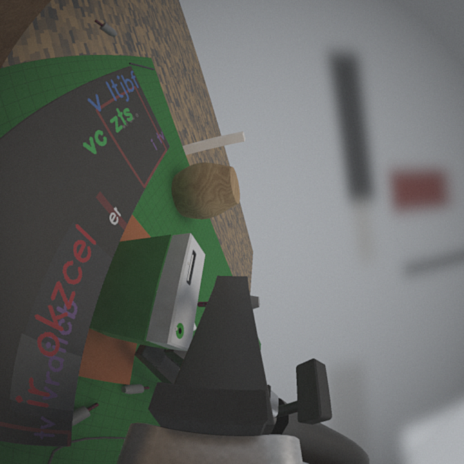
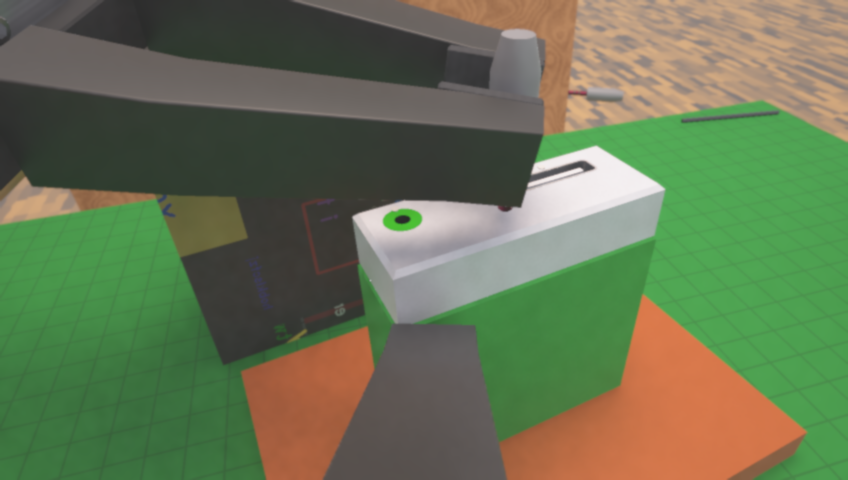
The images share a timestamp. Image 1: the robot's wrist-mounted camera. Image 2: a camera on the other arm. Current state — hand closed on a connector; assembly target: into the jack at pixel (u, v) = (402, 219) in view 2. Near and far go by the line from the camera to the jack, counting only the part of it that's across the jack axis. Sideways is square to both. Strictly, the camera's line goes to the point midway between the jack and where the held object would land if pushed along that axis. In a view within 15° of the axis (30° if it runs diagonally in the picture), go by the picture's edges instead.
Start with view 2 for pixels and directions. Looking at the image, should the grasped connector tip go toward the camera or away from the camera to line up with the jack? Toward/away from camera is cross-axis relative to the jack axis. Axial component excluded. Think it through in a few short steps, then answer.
View 2: tip at (504, 209), jack at (402, 219)
View 1: tip at (197, 304), jack at (180, 330)
Let g be the gap along the axis, d the offset away from view 2's camera, and s the offset to the right in view 2
s ≈ 24.0 mm
In view 2 it looks 0.3 mm out along the axis: 0.83 g + 0.56 d - 0.06 s = 0.3
In view 1 it looks 10.4 mm out along the axis: 0.87 g - 0.39 d + 0.3 s = 10.4
Solving: g = 3.0 mm, d = -1.4 mm
Answer: away
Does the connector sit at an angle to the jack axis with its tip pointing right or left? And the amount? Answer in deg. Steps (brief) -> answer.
Tip at (504, 209)
30 mm back along its center line: (514, 83)
If it were straight, that would be at (510, 82)
The difference has a component of 4.6 px right
At about 5.06 px/mm, that's 4.6 / 5.06 = 0.9 mm
Its tail end leans asin(0.9 / 30) = 2° that way, so its tip points left
Answer: 2 deg left
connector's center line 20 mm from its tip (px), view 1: (227, 303)
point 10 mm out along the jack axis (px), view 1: (195, 332)
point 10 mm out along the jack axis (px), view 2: (399, 183)
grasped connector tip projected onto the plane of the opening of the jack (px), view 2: (504, 220)
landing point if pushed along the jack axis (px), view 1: (193, 304)
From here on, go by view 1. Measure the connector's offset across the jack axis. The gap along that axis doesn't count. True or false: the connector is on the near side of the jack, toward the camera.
False
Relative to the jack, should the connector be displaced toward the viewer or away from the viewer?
Toward the viewer
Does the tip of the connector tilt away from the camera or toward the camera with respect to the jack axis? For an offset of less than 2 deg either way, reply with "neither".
neither
